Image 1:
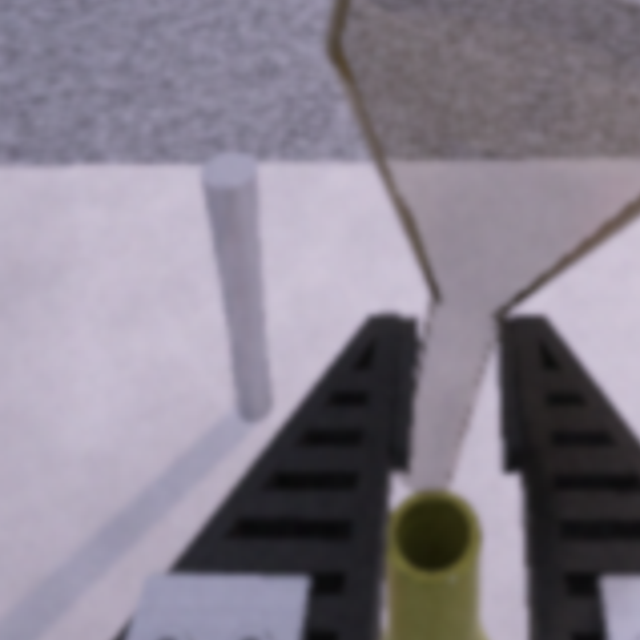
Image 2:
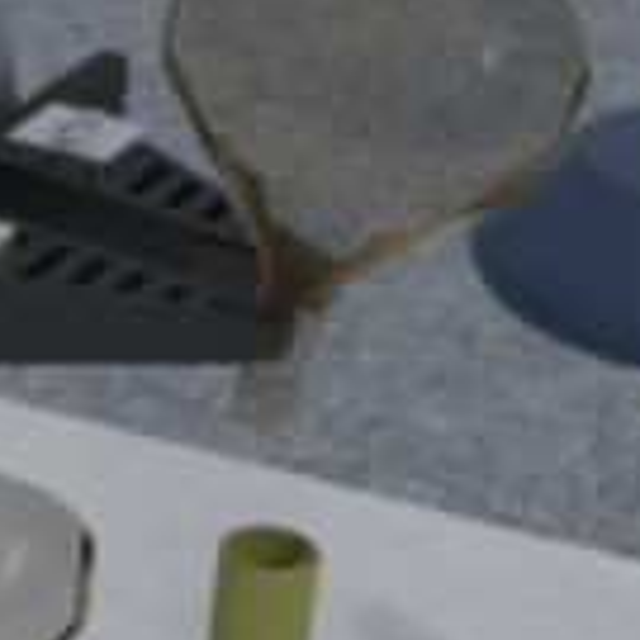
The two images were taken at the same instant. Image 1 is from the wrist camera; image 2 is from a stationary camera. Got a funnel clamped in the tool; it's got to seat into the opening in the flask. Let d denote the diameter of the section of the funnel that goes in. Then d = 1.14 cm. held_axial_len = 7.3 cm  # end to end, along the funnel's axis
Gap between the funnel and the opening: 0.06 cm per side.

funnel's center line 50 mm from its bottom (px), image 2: [341, 153]
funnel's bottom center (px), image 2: [257, 412]
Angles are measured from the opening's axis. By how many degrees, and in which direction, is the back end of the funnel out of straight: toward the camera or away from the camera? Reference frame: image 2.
17°, toward the camera
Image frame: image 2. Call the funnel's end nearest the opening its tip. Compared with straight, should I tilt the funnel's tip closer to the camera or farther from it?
Closer to the camera.
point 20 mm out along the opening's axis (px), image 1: [432, 448]
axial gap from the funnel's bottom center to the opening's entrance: 21.5 mm
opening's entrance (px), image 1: [433, 533]
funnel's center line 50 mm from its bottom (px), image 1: [502, 166]
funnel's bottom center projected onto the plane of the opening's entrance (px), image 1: [424, 564]
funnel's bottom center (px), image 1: [423, 471]
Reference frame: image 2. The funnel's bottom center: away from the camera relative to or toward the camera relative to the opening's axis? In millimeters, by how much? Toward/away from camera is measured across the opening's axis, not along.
away, 2.7 mm
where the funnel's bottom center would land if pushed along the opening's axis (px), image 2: [243, 537]
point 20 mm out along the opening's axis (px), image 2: [284, 433]
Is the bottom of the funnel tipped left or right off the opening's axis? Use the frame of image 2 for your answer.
left
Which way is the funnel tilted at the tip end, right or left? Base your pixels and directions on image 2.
Left
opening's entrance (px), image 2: [270, 548]
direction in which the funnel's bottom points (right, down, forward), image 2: [-0.19, 0.61, 0.77]
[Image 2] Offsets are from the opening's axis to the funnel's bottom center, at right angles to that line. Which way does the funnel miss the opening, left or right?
left
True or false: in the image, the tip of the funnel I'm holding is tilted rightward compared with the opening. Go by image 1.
False
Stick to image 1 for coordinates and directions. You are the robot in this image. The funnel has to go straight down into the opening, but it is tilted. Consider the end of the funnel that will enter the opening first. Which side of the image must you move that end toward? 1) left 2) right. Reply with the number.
2
